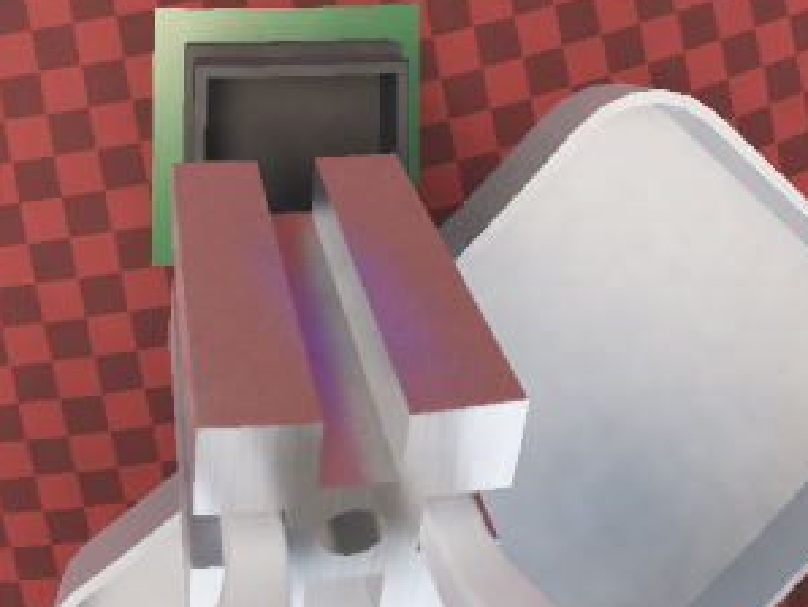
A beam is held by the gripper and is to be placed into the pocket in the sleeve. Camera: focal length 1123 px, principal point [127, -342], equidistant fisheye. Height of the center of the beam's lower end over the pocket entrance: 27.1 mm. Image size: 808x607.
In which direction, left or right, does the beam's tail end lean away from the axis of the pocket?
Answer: right
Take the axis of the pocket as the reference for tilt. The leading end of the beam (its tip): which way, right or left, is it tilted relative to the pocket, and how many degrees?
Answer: Left, 4°
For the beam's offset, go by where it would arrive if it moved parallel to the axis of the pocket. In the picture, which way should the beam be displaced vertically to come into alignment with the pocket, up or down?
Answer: Up
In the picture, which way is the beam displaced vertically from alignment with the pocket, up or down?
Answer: Down
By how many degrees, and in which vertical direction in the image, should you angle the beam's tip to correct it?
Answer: 17° down
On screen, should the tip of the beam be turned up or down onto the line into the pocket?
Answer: down
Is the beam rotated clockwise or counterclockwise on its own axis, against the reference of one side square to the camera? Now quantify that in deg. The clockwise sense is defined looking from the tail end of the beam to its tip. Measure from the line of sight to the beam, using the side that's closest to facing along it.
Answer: clockwise, 14°
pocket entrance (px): [301, 169]
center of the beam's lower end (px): [280, 254]
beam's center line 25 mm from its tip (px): [306, 354]
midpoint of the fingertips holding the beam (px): [329, 447]
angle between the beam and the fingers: 0°
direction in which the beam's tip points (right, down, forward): [0.00, 0.00, 1.00]
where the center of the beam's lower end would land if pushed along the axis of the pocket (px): [272, 217]
